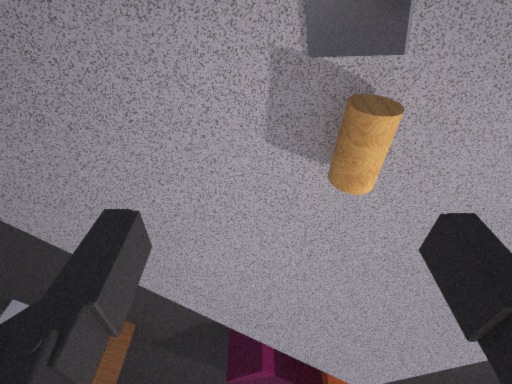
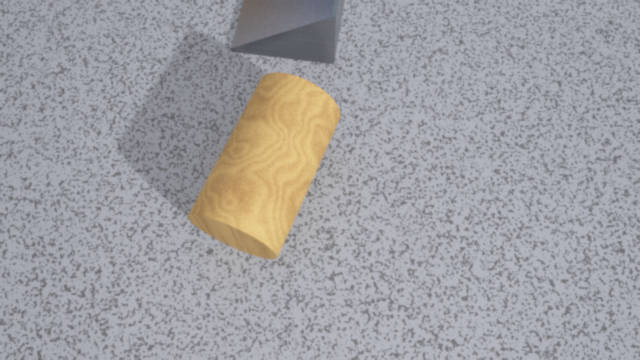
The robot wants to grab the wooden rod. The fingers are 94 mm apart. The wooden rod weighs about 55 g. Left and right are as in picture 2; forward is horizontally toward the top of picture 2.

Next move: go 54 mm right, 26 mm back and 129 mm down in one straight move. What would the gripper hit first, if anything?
Nothing
